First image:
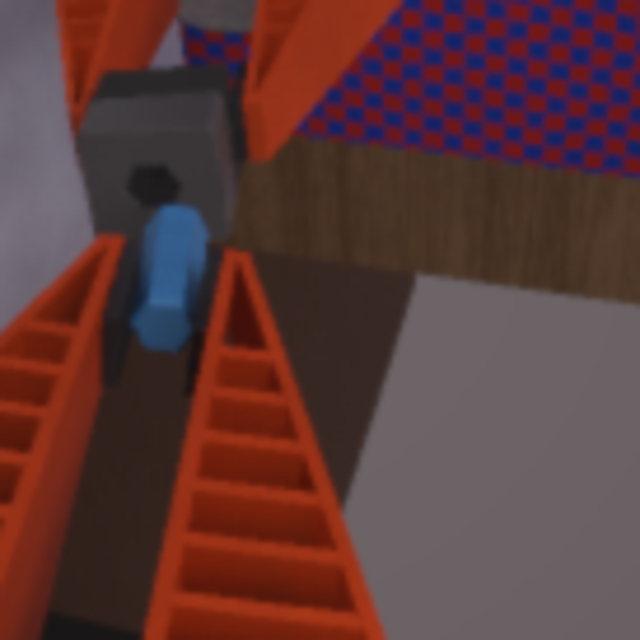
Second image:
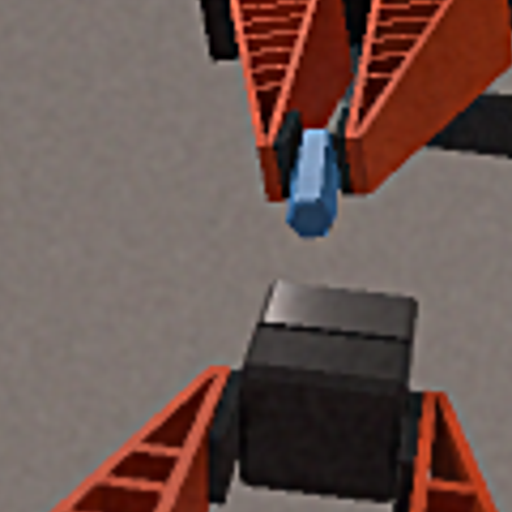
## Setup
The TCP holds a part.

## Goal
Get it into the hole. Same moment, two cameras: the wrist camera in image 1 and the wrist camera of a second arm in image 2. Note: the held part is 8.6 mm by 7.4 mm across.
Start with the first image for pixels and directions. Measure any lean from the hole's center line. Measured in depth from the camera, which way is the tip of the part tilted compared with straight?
Away from the camera
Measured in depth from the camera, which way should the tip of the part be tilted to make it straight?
Toward the camera
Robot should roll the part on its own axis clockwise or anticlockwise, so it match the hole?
anticlockwise
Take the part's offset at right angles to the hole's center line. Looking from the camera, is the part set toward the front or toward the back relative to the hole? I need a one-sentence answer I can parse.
It is set toward the front.
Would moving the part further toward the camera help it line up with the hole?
No
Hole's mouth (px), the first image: x=153, y=188
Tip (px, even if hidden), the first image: x=176, y=227
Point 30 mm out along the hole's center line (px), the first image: x=121, y=298
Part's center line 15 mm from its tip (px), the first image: x=170, y=281
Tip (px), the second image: x=310, y=220
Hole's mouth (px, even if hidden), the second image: x=339, y=348
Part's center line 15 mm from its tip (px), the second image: x=315, y=176
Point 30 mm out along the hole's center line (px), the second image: x=360, y=255
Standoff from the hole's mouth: 25.0 mm
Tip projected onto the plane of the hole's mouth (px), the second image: x=286, y=295
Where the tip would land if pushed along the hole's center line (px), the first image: x=198, y=140
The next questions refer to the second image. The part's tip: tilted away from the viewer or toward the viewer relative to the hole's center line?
Away
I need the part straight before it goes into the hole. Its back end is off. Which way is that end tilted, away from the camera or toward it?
Toward the camera.
